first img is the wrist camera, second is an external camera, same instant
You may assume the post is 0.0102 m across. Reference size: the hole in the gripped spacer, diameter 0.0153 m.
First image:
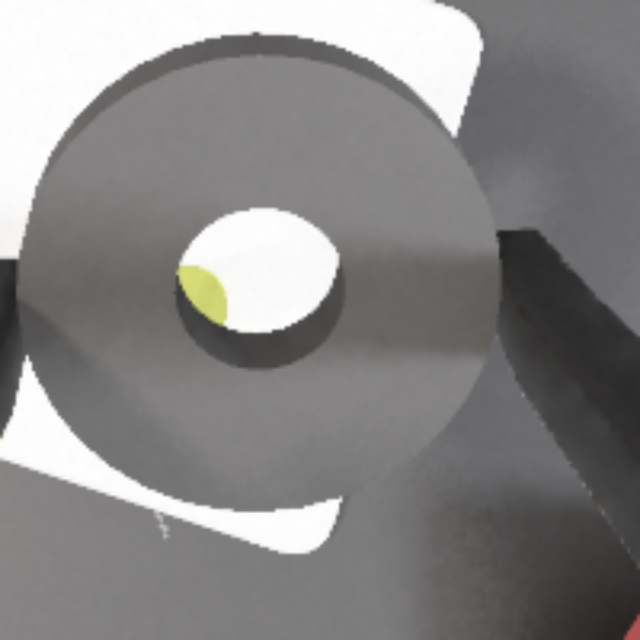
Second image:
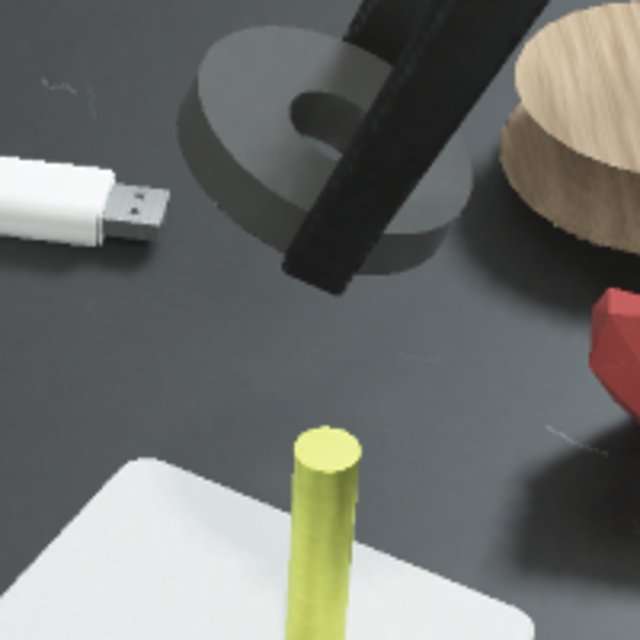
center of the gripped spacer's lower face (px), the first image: x=257, y=256
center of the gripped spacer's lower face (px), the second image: x=313, y=170
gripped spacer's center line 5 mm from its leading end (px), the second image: x=327, y=145
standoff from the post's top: 47.3 mm
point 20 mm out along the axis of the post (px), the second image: x=333, y=351
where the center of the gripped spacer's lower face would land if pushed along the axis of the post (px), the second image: x=300, y=411
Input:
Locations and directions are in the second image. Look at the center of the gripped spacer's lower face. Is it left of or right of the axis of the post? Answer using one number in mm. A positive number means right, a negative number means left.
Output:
-4.7
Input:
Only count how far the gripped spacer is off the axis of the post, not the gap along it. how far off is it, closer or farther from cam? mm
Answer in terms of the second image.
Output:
farther, 8.6 mm
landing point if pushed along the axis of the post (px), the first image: x=250, y=258
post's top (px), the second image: x=327, y=449
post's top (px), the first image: x=185, y=308
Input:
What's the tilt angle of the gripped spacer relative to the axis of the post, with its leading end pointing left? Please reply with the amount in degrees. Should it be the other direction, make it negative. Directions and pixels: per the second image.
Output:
21
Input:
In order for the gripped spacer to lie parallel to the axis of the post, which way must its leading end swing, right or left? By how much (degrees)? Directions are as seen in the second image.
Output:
21 degrees right
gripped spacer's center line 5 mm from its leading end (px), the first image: x=259, y=275
